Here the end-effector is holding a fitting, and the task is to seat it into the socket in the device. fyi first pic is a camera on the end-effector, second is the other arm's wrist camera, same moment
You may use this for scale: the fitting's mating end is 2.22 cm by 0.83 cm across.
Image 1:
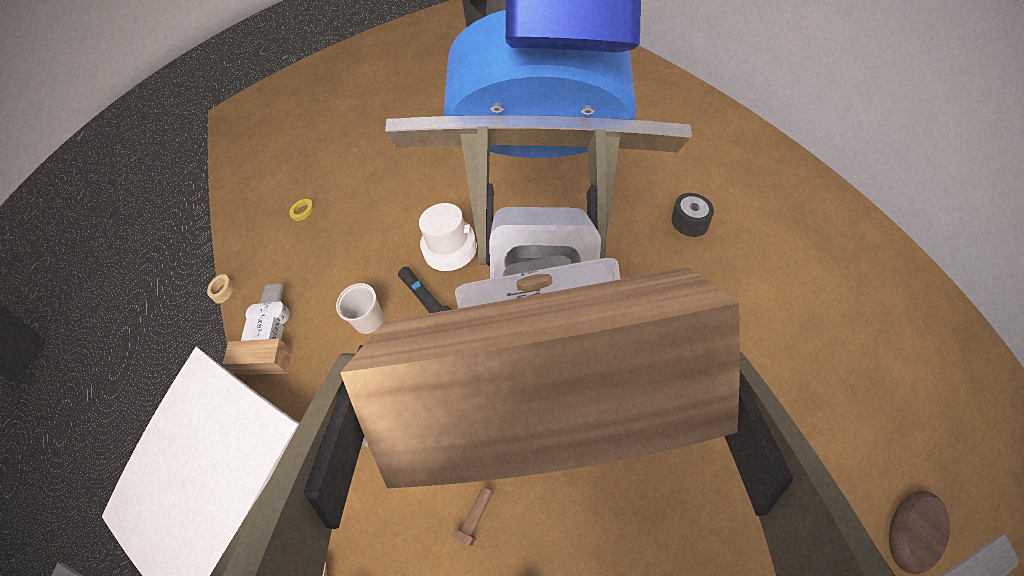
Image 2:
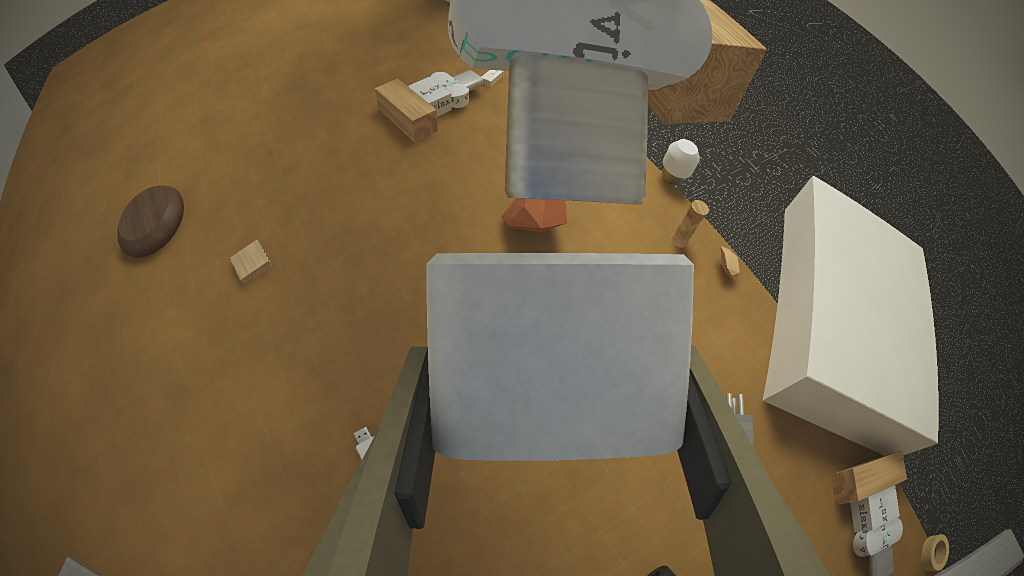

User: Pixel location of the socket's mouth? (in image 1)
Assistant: [543, 262]
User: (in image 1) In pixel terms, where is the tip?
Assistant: [538, 271]
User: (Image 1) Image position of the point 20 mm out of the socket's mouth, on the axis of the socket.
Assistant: [547, 286]
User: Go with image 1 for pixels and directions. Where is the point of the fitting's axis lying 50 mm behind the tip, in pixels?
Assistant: [542, 329]
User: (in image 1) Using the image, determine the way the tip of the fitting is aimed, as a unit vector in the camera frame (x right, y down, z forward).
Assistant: [0.02, -0.27, 0.96]
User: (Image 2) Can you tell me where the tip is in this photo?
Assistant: [576, 200]
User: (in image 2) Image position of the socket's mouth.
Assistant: [562, 254]
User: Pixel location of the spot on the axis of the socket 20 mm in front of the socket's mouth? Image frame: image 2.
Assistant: [561, 125]
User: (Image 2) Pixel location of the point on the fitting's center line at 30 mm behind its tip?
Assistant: [581, 16]
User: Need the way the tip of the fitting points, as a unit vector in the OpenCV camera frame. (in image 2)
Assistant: [-0.03, 0.98, 0.19]
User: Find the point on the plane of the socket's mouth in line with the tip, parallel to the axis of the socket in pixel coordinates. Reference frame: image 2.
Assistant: [577, 254]
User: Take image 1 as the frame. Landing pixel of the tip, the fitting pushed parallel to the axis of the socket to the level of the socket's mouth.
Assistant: [536, 262]
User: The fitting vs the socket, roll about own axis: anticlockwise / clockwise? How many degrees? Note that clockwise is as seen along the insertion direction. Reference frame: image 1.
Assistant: anticlockwise, 12 degrees
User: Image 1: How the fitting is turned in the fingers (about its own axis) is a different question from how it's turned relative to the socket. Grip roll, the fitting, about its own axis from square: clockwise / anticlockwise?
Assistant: anticlockwise
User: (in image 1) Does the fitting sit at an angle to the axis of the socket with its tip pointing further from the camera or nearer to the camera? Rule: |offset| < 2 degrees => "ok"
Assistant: further
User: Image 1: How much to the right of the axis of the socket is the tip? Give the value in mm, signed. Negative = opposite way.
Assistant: -2.1
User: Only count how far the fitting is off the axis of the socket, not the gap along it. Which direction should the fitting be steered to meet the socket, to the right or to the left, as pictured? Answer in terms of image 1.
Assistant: It should be steered to the right.
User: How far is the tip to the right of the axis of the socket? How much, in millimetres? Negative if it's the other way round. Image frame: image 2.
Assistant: 2.1
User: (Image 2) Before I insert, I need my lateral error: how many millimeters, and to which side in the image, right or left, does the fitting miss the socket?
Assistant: 2.1 mm, right
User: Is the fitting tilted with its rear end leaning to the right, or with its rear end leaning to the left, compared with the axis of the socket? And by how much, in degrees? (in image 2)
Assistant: right, 3 degrees
